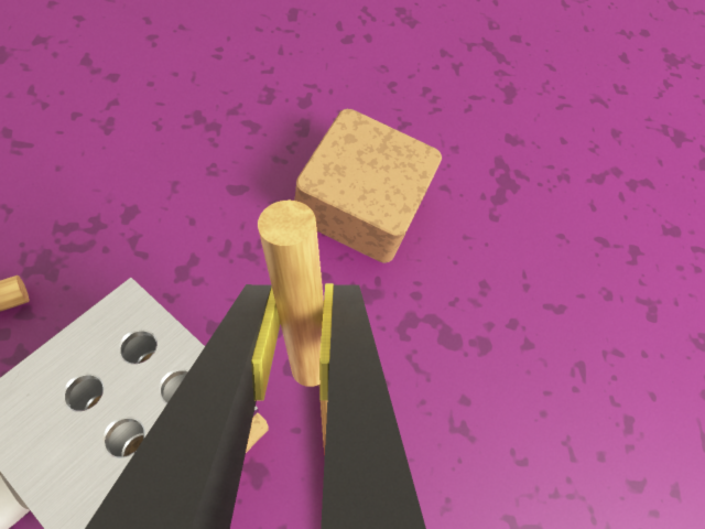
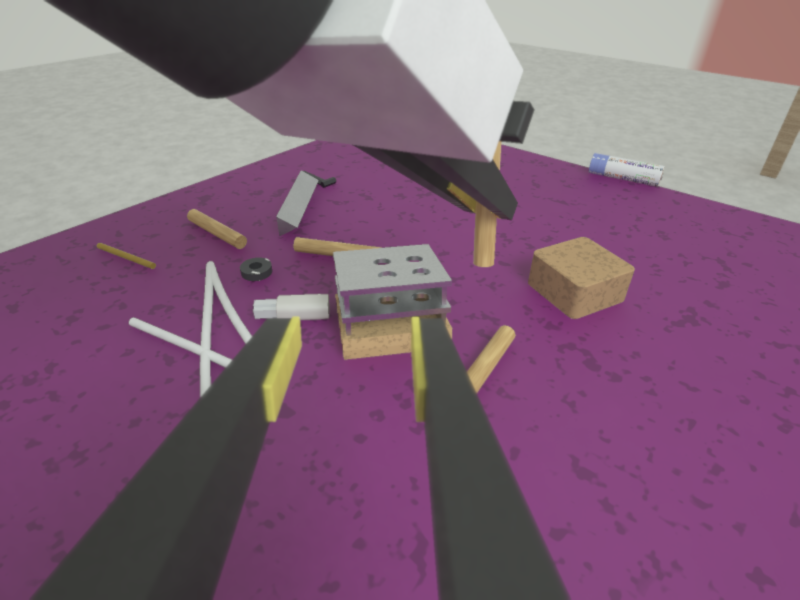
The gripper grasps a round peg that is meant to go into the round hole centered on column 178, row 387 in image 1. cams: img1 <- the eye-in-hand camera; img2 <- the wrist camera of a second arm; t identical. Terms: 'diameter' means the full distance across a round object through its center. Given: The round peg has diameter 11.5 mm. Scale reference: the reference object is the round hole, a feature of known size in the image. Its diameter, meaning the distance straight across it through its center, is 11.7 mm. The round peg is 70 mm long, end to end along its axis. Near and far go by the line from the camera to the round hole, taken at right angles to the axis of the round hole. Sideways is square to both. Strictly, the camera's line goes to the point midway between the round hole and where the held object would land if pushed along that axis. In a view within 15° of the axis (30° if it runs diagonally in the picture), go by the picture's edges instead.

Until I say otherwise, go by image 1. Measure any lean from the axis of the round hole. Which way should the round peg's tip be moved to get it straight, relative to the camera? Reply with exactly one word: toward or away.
away

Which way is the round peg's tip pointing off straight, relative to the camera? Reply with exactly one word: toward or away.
toward

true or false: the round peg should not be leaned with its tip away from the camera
false

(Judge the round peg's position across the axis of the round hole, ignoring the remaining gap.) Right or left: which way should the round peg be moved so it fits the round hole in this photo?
left

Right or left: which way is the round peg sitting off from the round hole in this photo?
right
